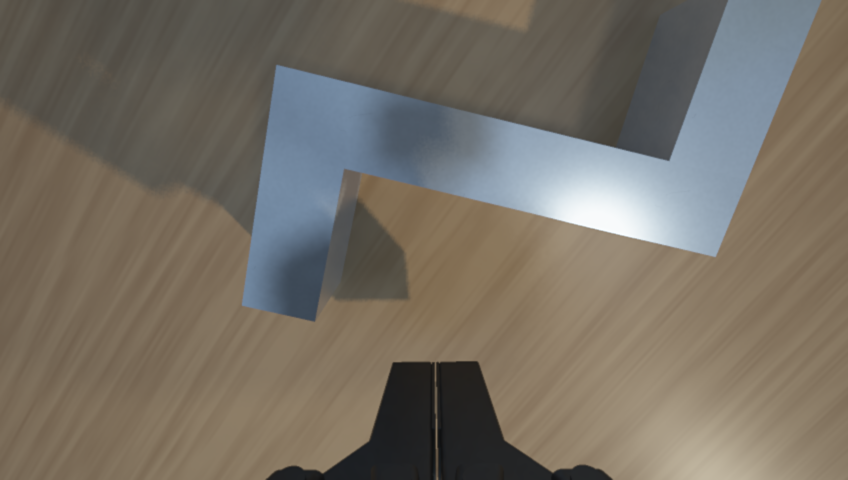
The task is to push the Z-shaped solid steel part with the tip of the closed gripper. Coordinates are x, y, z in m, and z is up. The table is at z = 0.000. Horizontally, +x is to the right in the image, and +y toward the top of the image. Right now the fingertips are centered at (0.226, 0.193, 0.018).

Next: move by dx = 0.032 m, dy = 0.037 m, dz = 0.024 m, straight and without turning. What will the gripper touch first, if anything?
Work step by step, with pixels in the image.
Path of the gripper's tip: (435, 385) to (662, 249)
Height above the table: 0.018 m to 0.042 m
Nothing is in the way.
Answer: Nothing
